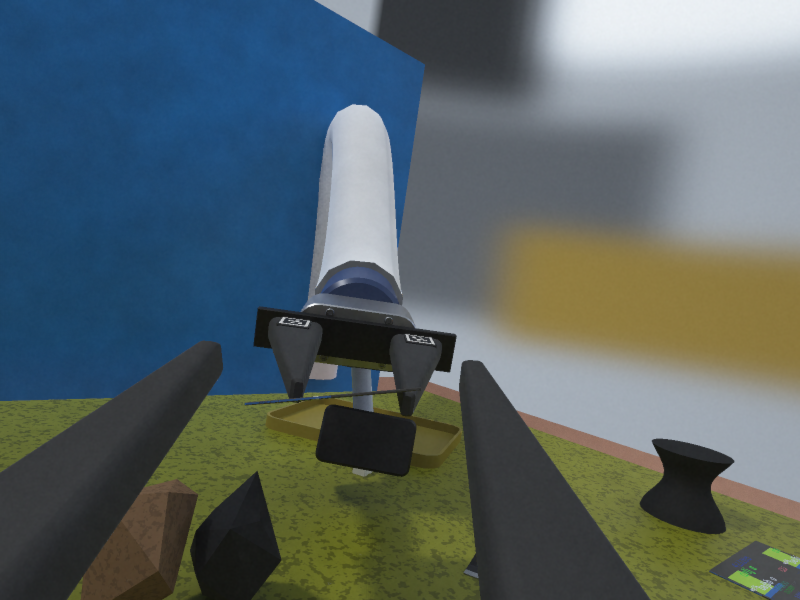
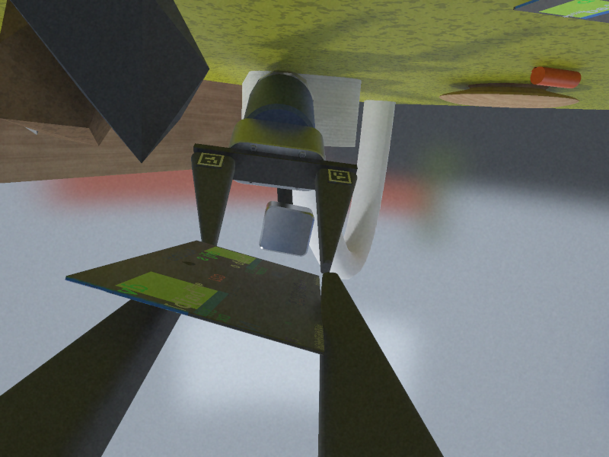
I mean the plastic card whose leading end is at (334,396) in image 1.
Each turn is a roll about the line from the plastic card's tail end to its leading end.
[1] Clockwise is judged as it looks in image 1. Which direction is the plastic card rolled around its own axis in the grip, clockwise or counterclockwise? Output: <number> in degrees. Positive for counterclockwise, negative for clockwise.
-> 12
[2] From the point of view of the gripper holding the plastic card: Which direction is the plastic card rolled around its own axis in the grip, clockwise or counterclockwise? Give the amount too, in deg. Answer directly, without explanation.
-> Clockwise, 12 degrees
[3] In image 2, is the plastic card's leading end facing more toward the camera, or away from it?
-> Away
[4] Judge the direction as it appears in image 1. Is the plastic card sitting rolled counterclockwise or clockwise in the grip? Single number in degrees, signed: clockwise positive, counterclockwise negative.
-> -12
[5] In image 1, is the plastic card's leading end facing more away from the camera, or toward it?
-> Toward
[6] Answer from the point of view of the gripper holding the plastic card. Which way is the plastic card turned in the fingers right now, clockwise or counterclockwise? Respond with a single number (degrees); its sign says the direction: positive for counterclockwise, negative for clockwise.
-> -12
